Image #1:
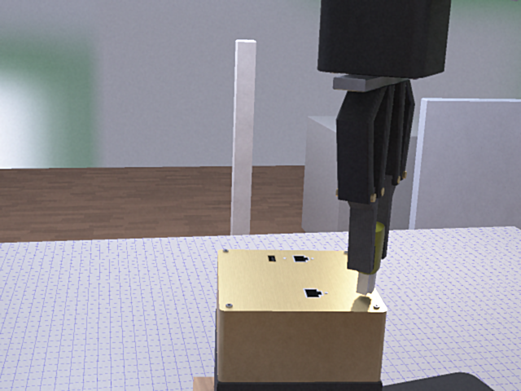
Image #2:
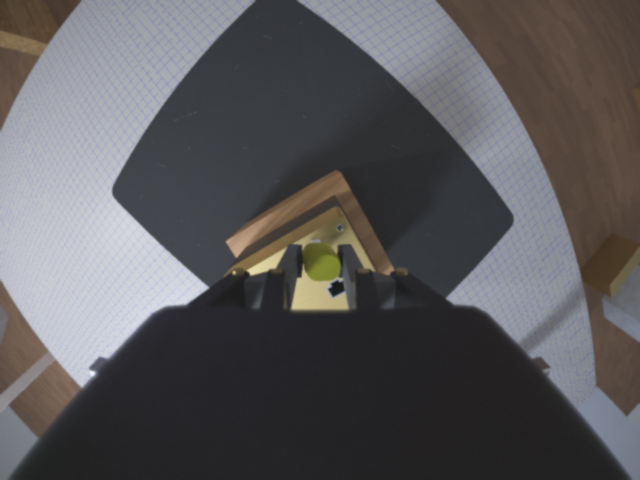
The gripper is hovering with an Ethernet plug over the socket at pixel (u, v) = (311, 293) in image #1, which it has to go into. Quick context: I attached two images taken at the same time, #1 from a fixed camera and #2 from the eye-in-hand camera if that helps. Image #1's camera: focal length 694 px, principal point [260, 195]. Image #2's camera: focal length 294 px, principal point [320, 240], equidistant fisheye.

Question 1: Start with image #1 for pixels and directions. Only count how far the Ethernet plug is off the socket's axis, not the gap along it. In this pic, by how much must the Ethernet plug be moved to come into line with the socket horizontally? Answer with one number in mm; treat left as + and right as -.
+30.9 mm
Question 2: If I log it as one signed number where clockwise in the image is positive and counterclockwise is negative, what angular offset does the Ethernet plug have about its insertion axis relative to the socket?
30°
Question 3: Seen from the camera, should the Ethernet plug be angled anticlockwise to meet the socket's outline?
Yes
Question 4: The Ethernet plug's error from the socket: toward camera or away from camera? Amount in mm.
Away from camera, 4.9 mm.
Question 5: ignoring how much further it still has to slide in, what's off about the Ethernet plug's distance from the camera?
it's too far
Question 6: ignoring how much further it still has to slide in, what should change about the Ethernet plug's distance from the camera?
make it closer
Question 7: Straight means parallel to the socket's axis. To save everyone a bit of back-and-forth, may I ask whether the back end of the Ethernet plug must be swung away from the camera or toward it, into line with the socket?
Away
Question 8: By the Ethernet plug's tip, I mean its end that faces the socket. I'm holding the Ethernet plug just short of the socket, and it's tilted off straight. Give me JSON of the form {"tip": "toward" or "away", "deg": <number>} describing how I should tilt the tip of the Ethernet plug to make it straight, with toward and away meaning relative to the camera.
{"tip": "toward", "deg": 7}
